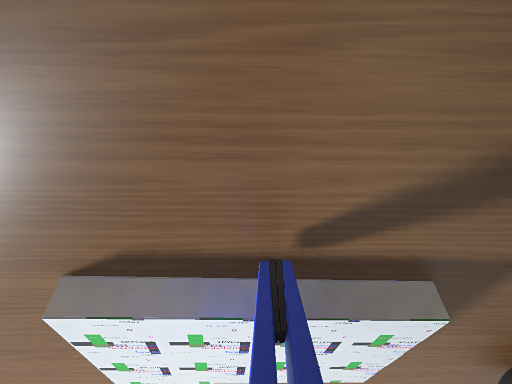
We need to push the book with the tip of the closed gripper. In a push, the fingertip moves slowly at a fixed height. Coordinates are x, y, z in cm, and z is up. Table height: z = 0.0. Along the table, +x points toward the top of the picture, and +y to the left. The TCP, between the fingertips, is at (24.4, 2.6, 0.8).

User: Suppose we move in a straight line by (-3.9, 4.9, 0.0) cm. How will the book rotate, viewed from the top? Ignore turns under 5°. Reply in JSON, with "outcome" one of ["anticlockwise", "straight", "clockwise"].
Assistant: {"outcome": "anticlockwise"}

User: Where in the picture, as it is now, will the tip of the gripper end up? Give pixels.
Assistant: (177, 306)

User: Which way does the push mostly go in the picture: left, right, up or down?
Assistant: left

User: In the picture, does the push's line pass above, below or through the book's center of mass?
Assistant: Above it
